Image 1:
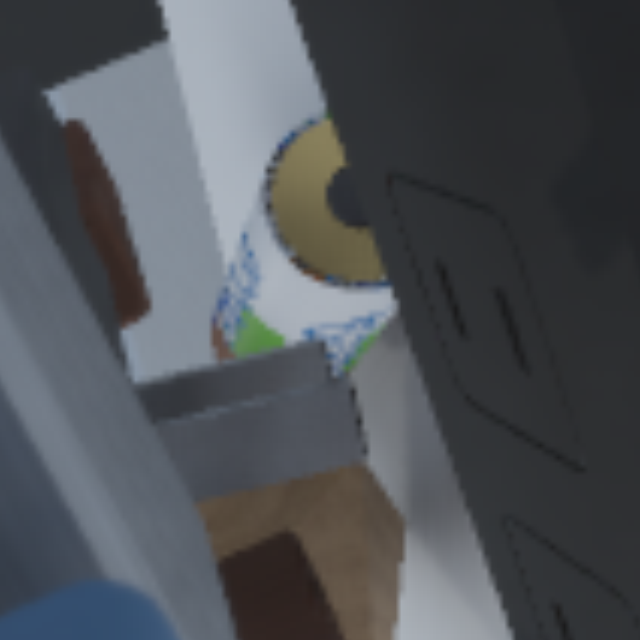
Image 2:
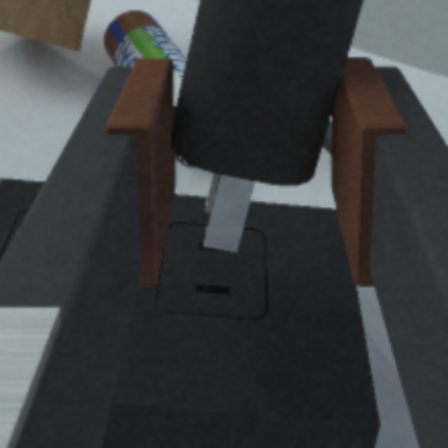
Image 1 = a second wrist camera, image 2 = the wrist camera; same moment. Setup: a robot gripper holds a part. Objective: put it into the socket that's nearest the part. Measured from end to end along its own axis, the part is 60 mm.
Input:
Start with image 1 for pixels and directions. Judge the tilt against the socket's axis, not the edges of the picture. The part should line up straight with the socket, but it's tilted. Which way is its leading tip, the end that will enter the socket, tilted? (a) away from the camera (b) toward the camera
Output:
b
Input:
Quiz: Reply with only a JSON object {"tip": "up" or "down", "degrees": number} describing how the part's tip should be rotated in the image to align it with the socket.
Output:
{"tip": "up", "degrees": 10}
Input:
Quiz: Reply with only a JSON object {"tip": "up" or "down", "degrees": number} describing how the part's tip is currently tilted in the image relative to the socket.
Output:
{"tip": "down", "degrees": 10}
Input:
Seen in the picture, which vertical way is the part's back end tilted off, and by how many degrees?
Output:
Up, 10°
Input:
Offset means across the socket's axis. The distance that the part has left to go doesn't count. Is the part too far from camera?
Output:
No
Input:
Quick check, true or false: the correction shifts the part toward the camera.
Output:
False
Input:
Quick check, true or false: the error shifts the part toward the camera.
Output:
True
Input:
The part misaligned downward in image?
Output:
Yes
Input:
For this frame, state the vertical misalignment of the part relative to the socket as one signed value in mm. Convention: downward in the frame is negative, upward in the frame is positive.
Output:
-1.6 mm
